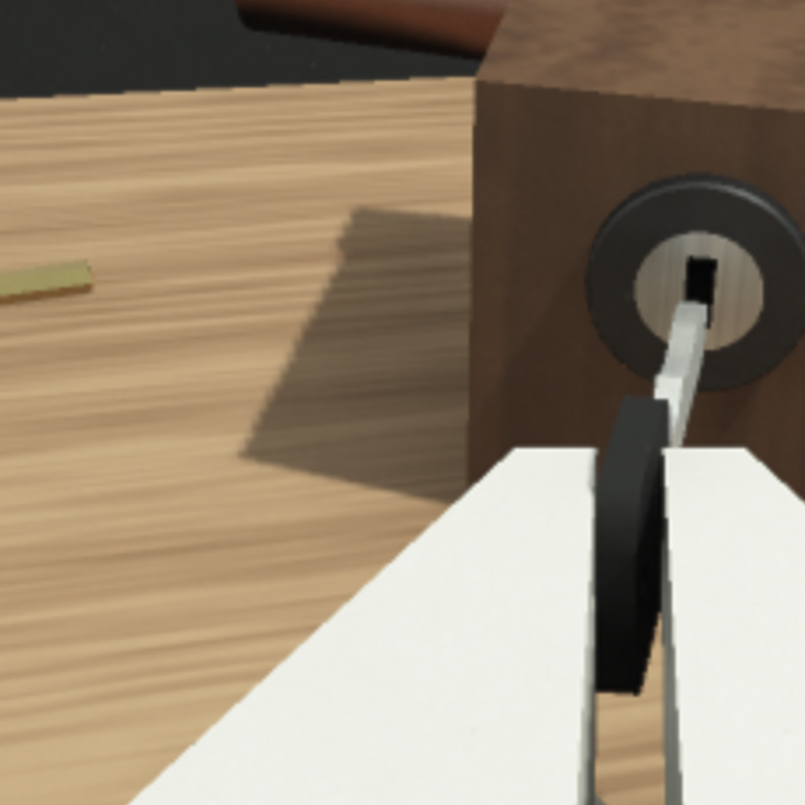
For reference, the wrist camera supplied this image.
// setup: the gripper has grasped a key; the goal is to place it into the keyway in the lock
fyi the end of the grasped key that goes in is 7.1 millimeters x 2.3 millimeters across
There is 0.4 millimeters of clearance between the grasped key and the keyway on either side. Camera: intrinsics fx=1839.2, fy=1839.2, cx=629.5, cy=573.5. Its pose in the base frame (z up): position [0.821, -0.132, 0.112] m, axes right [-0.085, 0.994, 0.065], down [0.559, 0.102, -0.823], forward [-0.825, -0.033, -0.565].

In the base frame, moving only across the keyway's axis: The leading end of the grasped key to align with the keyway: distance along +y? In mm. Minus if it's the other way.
0

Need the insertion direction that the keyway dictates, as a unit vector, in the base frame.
[-1.00, 0.00, 0.00]

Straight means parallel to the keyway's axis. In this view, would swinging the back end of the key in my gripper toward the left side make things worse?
Yes

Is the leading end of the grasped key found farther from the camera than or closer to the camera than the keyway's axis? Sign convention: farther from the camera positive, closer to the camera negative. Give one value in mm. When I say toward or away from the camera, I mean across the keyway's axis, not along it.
-1

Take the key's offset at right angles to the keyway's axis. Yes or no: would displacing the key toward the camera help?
No

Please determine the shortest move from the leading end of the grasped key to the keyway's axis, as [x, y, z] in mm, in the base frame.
[0.0, 0.2, -0.6]

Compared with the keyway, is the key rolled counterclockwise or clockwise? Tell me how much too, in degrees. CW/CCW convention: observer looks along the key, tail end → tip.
4° counterclockwise

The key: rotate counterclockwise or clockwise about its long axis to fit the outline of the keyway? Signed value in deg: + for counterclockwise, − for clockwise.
-4

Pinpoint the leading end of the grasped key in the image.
[694, 314]

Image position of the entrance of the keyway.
[699, 292]

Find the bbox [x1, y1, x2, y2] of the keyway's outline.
[681, 255, 717, 329]

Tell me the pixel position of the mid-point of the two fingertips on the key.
[630, 524]

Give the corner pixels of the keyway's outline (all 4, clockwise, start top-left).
[687, 255], [717, 258], [710, 329], [681, 326]

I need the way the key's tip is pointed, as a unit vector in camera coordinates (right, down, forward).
[0.15, -0.55, 0.82]

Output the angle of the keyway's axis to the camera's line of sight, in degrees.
26

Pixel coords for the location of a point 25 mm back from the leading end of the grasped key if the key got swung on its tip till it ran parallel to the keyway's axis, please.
[678, 441]

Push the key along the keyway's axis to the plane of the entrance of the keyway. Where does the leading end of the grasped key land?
[698, 286]
